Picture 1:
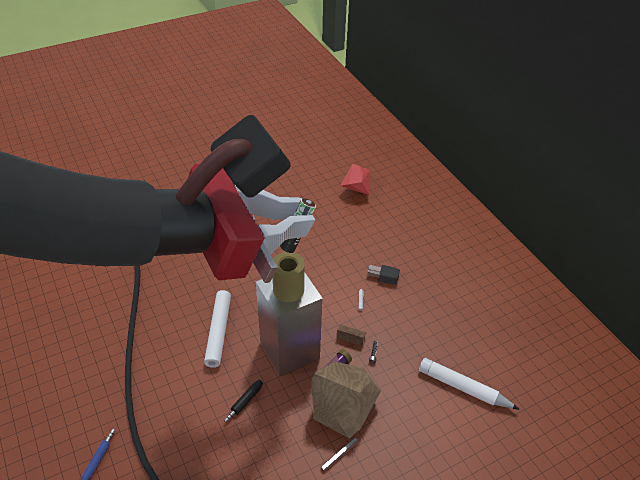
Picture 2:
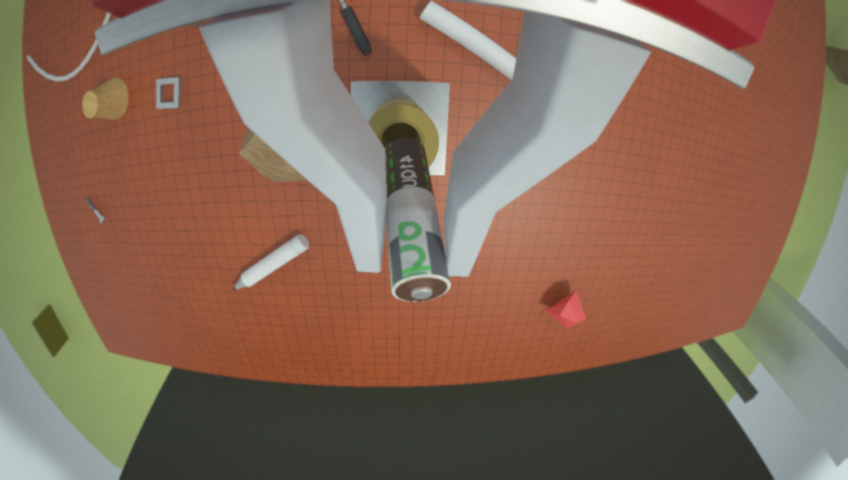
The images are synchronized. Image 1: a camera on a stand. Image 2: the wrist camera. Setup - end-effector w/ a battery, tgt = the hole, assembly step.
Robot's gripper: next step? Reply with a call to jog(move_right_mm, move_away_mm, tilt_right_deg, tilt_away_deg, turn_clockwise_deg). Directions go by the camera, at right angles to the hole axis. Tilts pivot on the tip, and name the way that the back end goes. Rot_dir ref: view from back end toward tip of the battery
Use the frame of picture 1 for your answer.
jog(0.6, -0.7, -23, -16, 0)
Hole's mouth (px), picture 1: x=288, y=263
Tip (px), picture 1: x=287, y=248
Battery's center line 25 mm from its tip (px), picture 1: x=297, y=225
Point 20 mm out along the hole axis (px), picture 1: x=287, y=249
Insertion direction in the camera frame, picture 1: [-0.02, 0.69, 0.73]
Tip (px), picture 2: x=404, y=153
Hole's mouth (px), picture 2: x=400, y=143
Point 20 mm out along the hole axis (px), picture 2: x=401, y=154
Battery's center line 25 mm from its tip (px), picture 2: x=411, y=210
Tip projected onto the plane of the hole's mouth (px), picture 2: x=402, y=142
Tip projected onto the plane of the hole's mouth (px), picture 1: x=287, y=263
